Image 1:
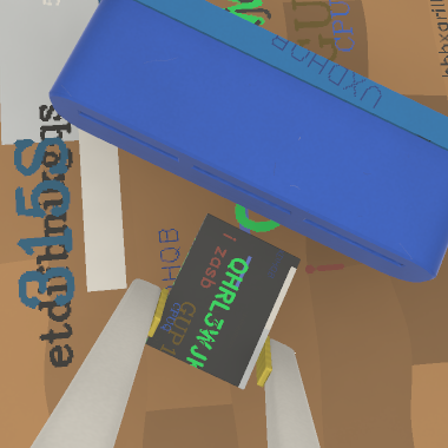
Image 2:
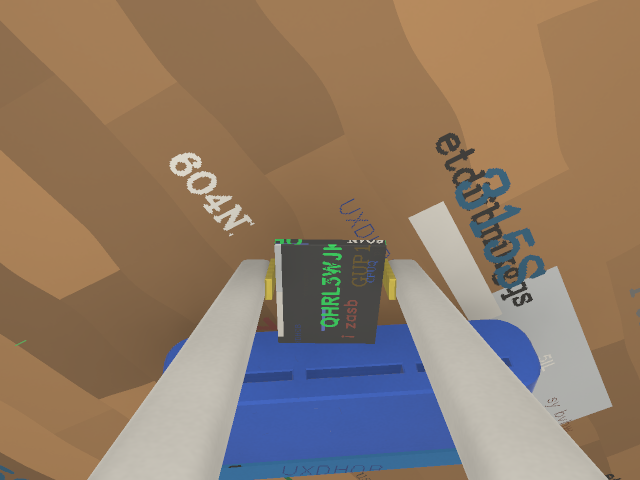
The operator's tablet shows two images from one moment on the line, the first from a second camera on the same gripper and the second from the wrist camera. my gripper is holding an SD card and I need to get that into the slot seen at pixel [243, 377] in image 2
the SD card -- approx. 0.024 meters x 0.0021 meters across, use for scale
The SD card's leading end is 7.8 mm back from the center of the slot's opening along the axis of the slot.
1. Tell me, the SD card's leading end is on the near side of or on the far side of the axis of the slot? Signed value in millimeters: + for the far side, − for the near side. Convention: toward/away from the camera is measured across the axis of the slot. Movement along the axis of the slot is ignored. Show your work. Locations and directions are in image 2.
Image 2: leading end at [326, 340], slot at [243, 377]
Image 1: leading end at [253, 236], slot at [353, 243]
Let g be the gap along the axis, d the offset away from image 2's camera, and s the offset to the right in image 2
s ≈ 21.1 mm
In image 2 it looks 6.2 mm out along the axis: 0.61 g + 0.79 d - 0.09 s = 6.2
In image 1 it looks 7.5 mm out along the axis: 0.97 g + 0.24 d - 0.05 s = 7.5
Solving: g = 7.8 mm, d = 4.3 mm
Final answer: 4.3
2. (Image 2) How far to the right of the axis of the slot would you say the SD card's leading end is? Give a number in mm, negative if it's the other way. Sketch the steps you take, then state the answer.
Leading end at [326, 340], slot at [243, 377]
Gap along the axis ≈ 7.8 mm
Pushed straight in, it lands at [325, 360]
Its miss has a component of 83.0 px right
Scale that way ≈ 3.94 px/mm
Offset = 83.0 / 3.94 = 21.1 mm
Final answer: 21.1
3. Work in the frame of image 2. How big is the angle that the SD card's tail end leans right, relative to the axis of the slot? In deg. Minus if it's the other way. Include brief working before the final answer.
Leading end at [326, 340]
30 mm back along its center line: [330, 249]
If it were straight, that would be at [330, 249]
The difference has a component of 0.0 px right
At about 4.59 px/mm, that's 0.0 / 4.59 = 0.0 mm
Its tail end leans asin(0.0 / 30) = 0° that way
Final answer: 0
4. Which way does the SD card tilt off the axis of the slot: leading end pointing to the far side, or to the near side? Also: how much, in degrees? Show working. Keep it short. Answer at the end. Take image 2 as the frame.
If it were straight, the SD card would be seen about 41° from end-on
It's seen about 41° from end-on
Its tail end leans 41 - 41 = 0°
Final answer: 0 degrees
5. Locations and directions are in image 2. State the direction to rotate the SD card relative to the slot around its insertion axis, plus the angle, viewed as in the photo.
counterclockwise, 5°
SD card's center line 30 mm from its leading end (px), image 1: [198, 358]
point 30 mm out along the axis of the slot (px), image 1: [302, 366]
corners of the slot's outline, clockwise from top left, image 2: [193, 376], [291, 370], [292, 379], [193, 385]
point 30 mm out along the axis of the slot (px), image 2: [234, 292]
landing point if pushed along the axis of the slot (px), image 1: [267, 206]
